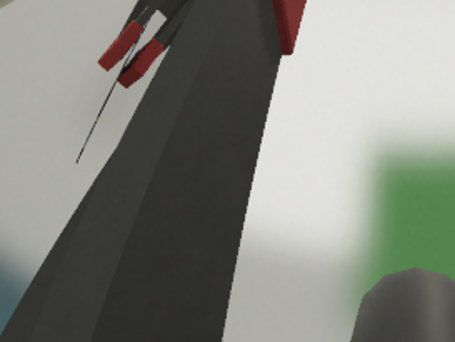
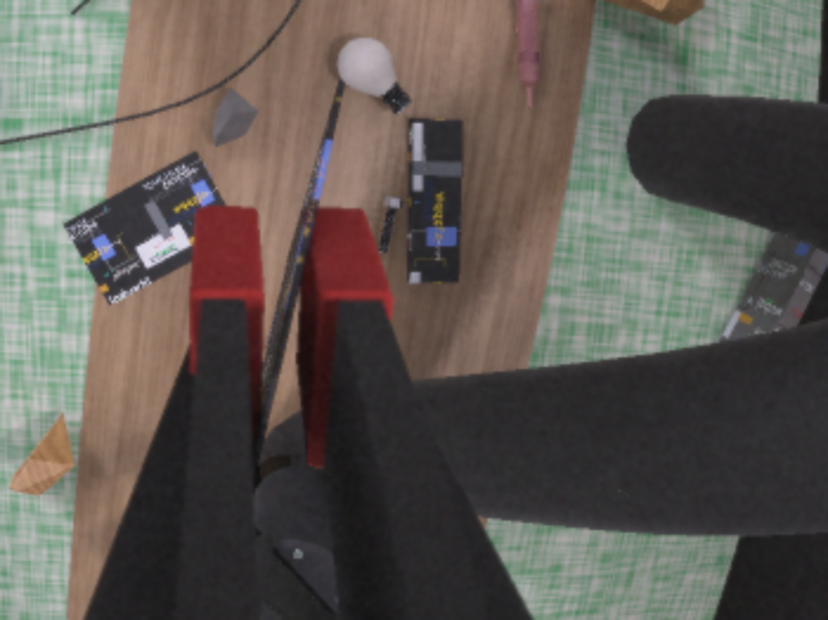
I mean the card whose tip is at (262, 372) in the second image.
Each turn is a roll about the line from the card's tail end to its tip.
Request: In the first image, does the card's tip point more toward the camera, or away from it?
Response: Toward
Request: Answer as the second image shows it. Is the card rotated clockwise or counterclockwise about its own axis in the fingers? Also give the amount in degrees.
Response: Clockwise, 13°
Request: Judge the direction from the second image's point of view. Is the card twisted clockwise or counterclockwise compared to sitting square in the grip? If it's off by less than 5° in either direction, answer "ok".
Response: Clockwise
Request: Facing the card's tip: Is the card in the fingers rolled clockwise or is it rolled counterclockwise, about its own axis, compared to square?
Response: Counterclockwise
